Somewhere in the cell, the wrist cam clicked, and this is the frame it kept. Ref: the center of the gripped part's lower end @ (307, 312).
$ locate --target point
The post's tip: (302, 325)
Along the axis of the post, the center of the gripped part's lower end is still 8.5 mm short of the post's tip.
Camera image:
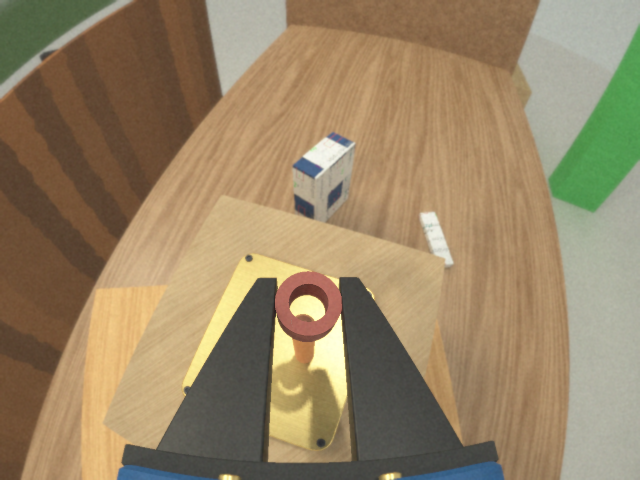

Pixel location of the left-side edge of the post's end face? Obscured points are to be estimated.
(292, 325)
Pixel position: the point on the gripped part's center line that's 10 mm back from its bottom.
(308, 305)
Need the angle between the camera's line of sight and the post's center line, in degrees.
18°
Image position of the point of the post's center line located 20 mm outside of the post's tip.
(301, 307)
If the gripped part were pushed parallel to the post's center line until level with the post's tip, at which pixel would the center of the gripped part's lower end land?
(307, 319)
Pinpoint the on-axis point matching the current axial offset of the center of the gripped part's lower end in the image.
(302, 318)
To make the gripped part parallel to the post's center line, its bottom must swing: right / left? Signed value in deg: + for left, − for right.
-2
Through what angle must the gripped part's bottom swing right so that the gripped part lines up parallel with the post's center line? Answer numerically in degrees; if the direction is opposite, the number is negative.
2
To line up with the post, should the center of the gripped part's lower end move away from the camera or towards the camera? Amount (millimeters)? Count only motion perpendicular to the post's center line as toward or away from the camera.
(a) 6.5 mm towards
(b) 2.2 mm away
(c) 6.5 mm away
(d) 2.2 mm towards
d
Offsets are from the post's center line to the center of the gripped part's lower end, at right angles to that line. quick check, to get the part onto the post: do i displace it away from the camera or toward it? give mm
toward the camera, 2.2 mm
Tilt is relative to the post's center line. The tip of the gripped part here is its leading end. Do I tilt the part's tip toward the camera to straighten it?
Yes.
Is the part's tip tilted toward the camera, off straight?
No.
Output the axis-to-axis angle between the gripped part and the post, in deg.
6°
